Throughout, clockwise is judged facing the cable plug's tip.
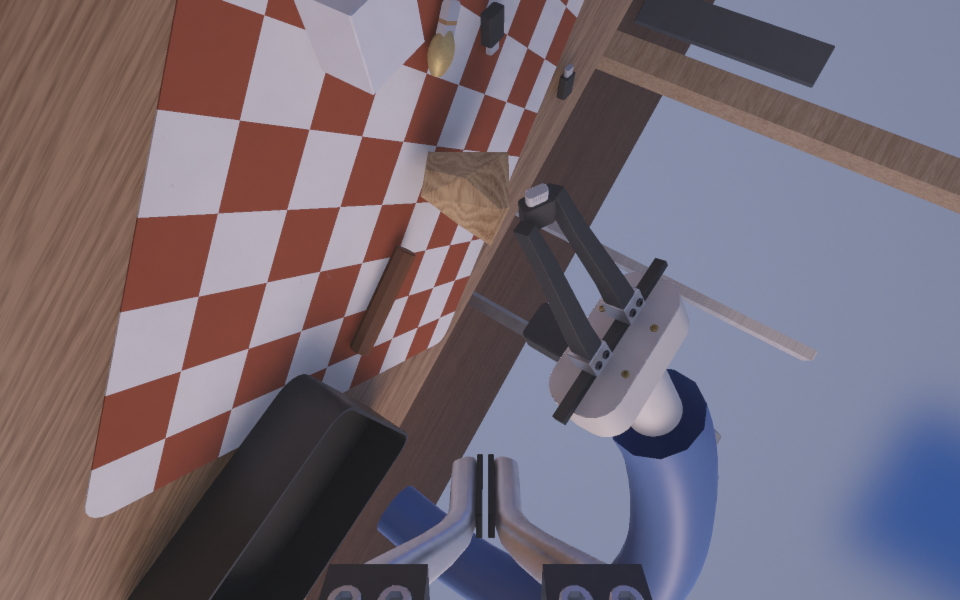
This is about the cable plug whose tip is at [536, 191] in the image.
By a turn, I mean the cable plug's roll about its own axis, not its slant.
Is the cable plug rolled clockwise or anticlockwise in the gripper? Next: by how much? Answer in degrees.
30° clockwise
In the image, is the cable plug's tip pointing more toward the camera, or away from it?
toward
